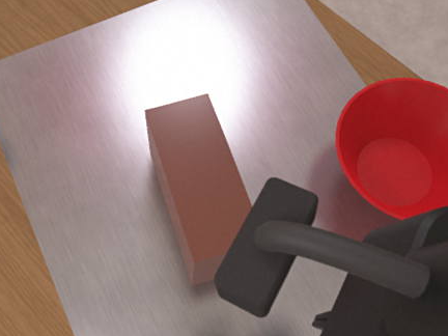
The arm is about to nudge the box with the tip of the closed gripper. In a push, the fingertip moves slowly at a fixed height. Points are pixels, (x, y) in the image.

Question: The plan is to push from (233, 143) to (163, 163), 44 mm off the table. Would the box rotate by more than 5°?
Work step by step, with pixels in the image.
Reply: In the image, it goes mostly left.
The center of mass is at (200, 191).
The push's line passes above the center of mass.
Pushing left, above the center of mass, turns it counterclockwise.
Answer: Yes
